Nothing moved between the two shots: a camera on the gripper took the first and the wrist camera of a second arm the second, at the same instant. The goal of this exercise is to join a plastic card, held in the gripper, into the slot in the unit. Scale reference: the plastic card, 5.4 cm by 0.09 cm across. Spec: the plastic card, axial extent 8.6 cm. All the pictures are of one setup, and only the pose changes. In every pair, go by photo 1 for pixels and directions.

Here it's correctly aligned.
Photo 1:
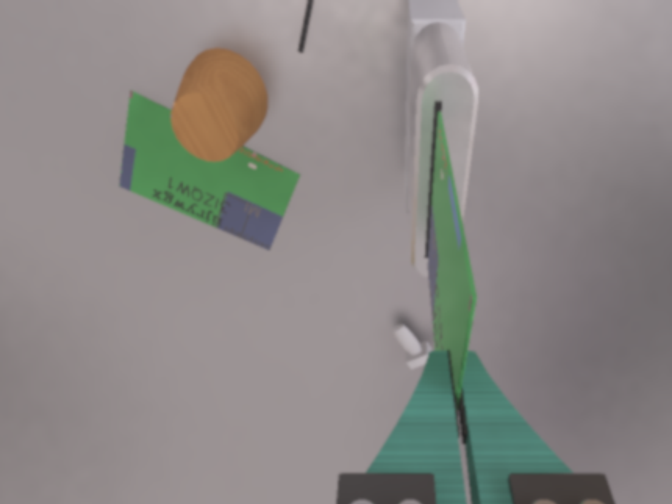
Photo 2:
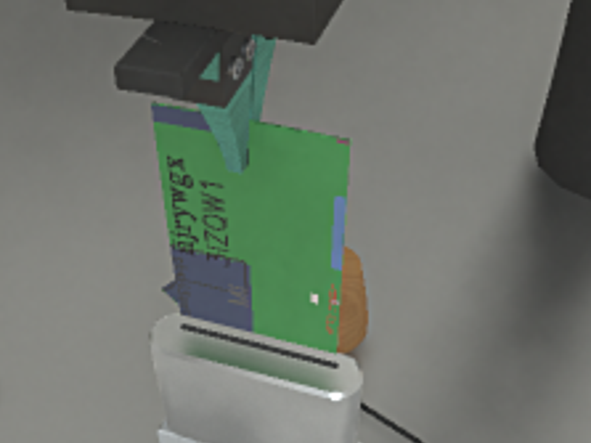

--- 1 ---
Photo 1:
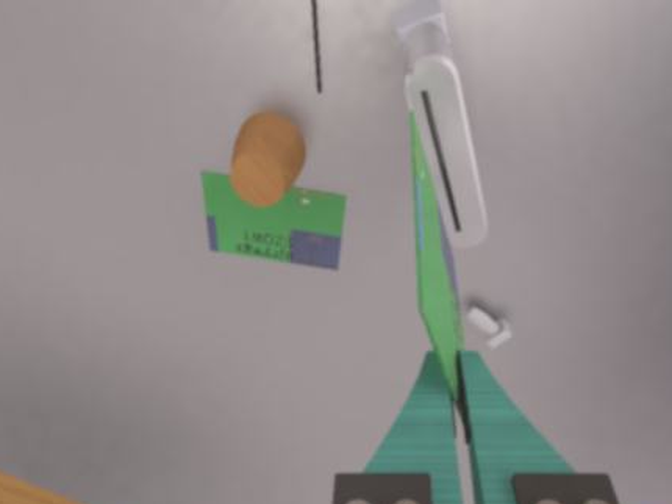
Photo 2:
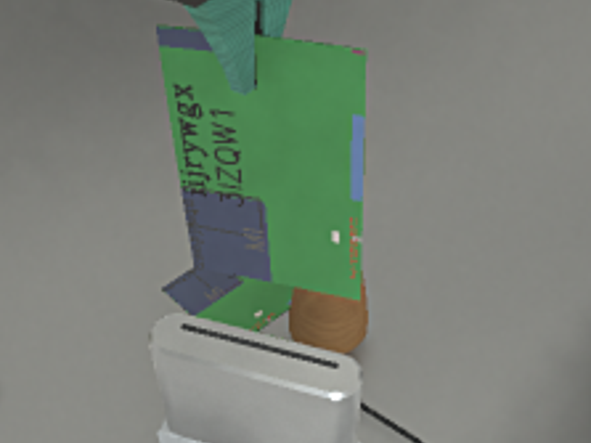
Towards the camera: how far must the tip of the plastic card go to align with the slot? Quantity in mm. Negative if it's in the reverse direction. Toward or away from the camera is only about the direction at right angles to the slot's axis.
-5.0

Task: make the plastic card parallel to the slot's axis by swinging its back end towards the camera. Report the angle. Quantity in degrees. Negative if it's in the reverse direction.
3.0

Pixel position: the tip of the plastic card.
x=434, y=193

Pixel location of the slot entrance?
x=443, y=168

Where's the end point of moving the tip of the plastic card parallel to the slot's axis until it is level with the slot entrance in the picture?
x=430, y=157

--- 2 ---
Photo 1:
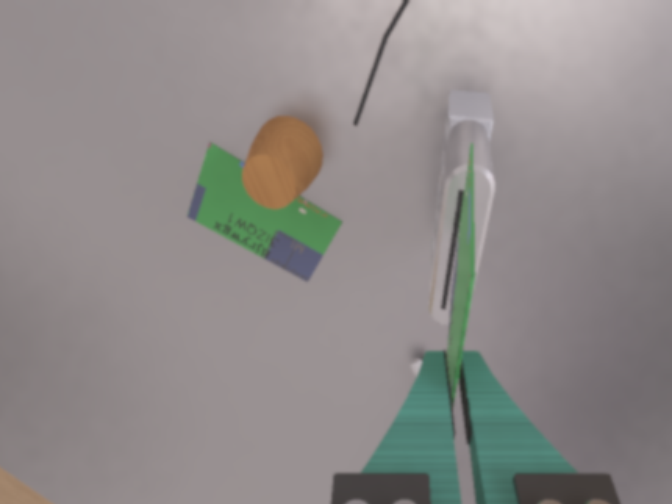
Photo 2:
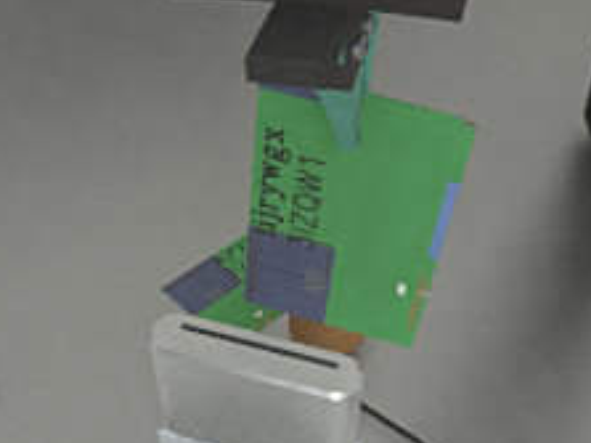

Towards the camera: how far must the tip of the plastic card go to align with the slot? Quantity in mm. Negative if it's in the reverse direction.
-23.2

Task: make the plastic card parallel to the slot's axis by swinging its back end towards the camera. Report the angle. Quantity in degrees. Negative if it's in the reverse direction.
-4.6

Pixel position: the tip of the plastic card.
x=460, y=226

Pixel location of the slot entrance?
x=451, y=255

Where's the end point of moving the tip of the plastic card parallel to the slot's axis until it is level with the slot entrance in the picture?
x=460, y=201

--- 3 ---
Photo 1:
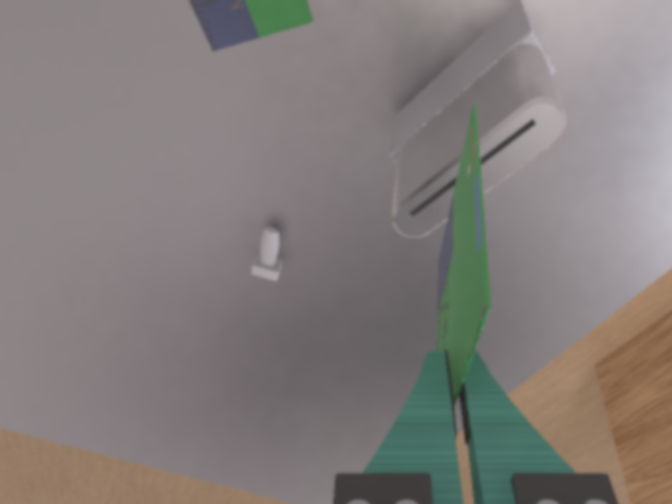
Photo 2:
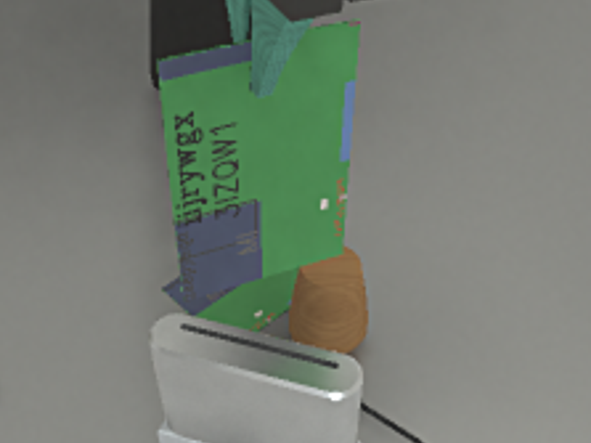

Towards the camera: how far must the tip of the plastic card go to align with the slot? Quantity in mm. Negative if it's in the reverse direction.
-7.2

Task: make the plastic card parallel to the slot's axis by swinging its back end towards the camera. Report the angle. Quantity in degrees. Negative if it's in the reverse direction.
-1.4

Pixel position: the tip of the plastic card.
x=454, y=191

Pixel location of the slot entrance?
x=467, y=172

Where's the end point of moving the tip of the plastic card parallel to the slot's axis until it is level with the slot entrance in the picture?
x=453, y=154

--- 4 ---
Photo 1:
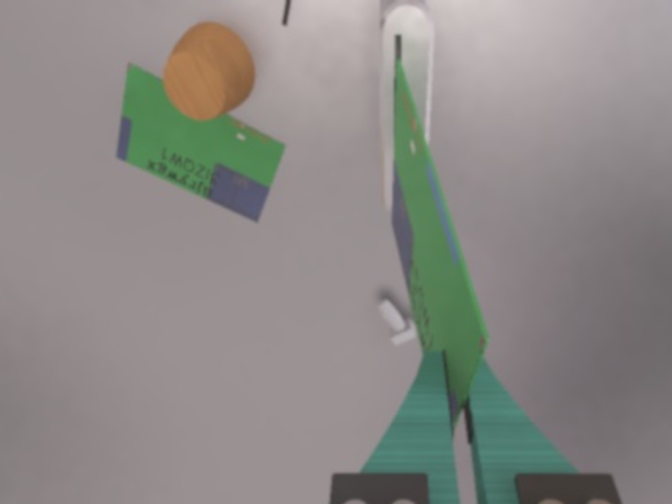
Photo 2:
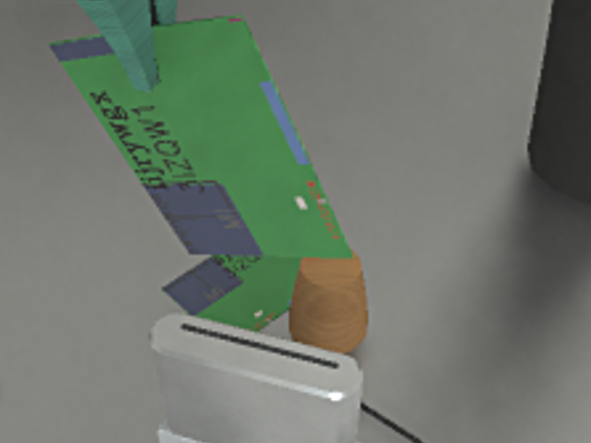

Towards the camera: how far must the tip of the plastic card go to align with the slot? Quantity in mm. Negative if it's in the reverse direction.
-4.3

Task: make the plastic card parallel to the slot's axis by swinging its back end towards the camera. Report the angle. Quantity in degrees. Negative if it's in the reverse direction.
17.5

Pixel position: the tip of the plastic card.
x=394, y=153

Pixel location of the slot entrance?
x=397, y=124

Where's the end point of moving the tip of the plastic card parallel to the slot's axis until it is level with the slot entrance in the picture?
x=394, y=111
